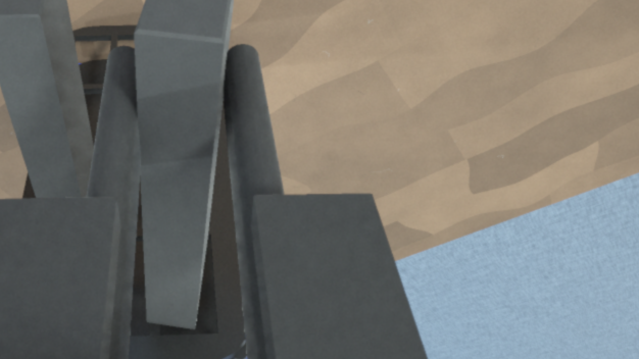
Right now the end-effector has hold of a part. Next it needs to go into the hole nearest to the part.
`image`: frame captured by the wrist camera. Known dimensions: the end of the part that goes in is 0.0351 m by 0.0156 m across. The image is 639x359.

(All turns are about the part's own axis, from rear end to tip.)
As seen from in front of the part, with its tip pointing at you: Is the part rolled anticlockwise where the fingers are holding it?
yes
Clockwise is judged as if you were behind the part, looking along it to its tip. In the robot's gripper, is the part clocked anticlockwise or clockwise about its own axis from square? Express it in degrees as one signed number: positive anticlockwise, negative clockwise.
-9
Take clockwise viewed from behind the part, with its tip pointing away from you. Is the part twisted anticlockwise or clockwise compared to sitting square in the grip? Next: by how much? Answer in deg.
9° clockwise
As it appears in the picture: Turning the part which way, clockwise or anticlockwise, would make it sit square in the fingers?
anticlockwise
